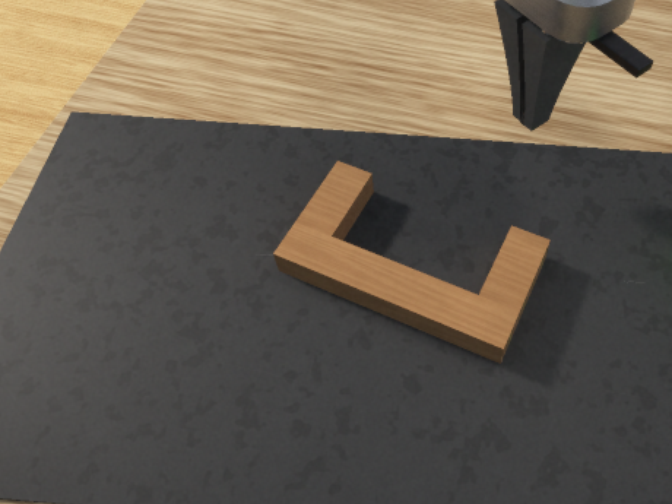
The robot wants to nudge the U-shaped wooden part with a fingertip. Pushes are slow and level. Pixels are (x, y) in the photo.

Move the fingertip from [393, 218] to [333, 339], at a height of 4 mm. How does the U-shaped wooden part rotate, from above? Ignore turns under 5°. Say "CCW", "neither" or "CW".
CCW
